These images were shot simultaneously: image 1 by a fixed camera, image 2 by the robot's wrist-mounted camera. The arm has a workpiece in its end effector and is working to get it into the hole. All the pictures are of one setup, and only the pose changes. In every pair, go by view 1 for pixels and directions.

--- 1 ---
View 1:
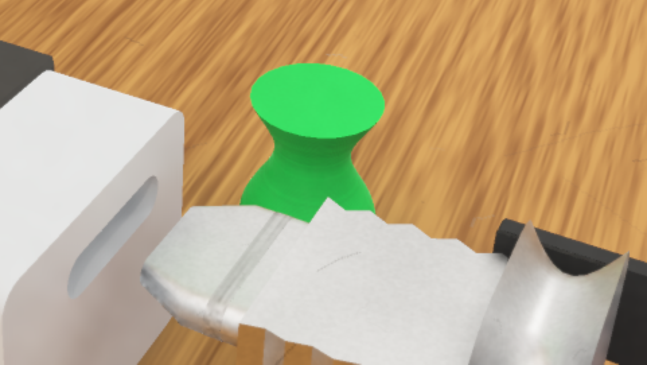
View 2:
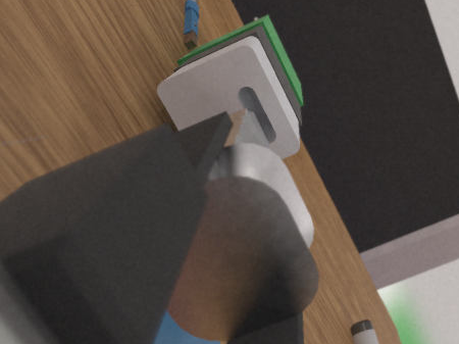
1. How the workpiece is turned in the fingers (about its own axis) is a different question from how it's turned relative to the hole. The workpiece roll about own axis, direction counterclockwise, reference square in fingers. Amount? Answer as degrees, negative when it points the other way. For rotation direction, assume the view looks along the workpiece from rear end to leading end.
0
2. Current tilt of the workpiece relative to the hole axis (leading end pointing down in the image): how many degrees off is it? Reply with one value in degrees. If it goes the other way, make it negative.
0
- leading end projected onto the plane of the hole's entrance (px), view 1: [125, 228]
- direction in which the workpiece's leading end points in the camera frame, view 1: [-0.89, -0.23, 0.39]

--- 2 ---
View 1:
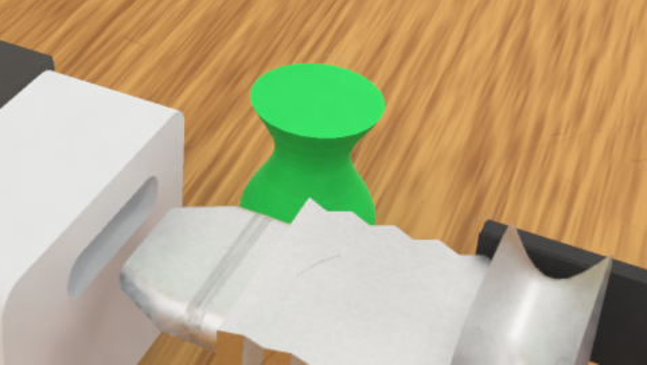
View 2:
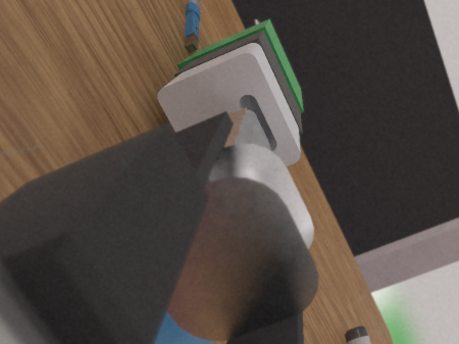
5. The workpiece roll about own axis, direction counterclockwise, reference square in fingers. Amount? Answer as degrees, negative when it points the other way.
0
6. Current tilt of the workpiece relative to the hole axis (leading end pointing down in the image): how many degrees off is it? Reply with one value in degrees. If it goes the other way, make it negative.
0
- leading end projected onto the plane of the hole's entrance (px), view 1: [115, 234]
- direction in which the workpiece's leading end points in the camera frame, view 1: [-0.89, -0.24, 0.39]

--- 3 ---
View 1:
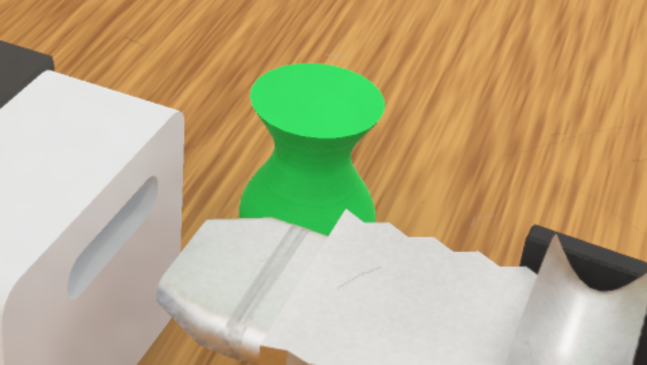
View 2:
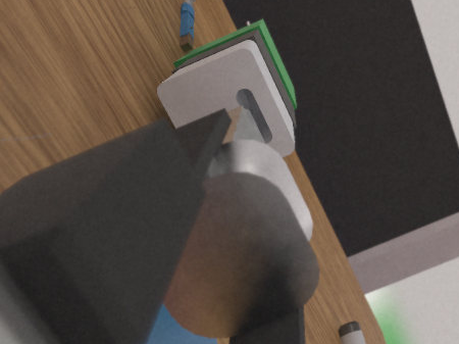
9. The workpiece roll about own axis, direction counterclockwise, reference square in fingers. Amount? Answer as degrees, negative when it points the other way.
0
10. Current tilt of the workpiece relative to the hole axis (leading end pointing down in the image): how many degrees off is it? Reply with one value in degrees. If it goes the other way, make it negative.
0
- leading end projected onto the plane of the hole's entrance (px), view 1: [115, 234]
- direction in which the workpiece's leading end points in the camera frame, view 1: [-0.90, -0.23, 0.38]

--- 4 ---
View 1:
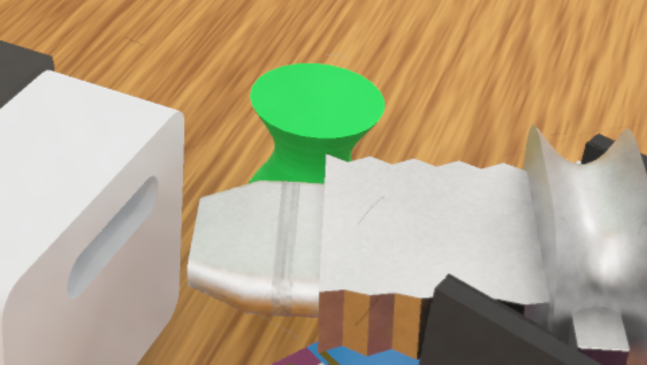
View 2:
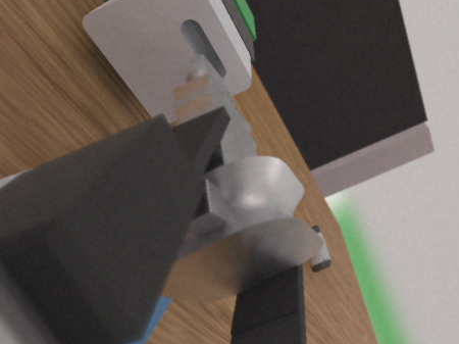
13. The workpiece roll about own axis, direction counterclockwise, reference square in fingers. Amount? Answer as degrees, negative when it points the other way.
+2
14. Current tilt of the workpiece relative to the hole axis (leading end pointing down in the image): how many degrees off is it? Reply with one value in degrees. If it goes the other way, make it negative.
+16
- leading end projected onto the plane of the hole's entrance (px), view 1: [126, 216]
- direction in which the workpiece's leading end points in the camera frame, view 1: [-0.99, -0.03, 0.12]

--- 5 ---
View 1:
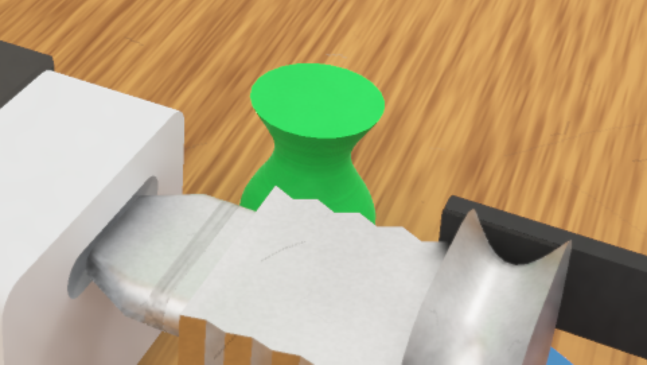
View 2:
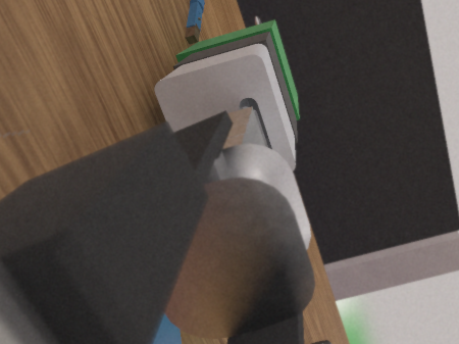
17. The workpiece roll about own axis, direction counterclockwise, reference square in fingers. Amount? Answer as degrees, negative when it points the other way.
-7
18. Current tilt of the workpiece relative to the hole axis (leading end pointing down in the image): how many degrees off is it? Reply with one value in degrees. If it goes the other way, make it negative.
0
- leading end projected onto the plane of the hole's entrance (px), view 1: [115, 233]
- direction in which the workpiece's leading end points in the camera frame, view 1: [-0.89, -0.24, 0.39]
